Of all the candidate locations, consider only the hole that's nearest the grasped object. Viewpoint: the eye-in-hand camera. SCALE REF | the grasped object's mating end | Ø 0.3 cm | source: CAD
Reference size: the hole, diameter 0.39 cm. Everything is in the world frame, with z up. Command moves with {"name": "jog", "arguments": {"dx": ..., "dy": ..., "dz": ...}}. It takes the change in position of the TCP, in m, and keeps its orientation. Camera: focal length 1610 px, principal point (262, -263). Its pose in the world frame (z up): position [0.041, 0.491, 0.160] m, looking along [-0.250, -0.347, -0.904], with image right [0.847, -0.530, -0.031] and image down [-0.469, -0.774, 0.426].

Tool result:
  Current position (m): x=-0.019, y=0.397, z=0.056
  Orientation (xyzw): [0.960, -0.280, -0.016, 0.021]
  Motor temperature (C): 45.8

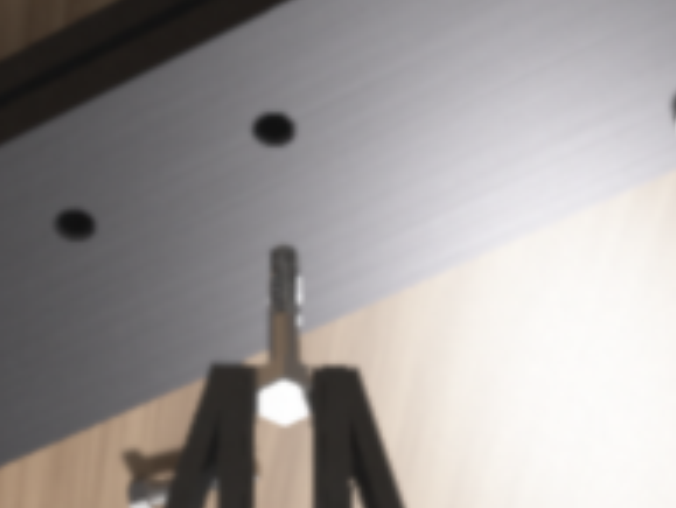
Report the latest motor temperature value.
45.8 C
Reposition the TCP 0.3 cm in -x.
{"name": "jog", "arguments": {"dx": -0.003, "dy": 0.000, "dz": 0.000}}
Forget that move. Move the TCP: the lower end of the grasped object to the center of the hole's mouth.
{"name": "jog", "arguments": {"dx": -0.002, "dy": -0.001, "dz": -0.021}}
